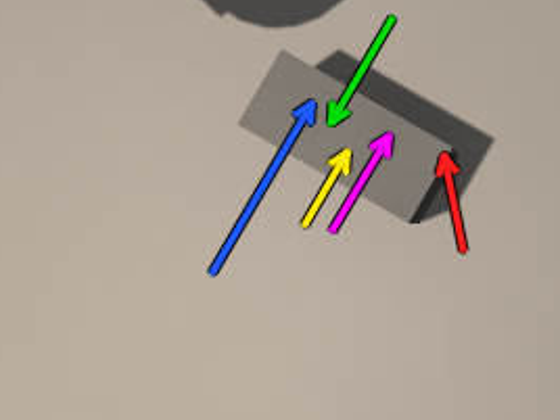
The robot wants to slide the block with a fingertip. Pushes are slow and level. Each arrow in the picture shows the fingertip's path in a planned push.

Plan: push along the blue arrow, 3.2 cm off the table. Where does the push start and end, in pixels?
From (212, 272) to (311, 103)

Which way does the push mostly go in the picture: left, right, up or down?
up

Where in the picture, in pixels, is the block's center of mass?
(355, 141)

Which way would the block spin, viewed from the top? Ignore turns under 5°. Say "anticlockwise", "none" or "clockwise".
clockwise
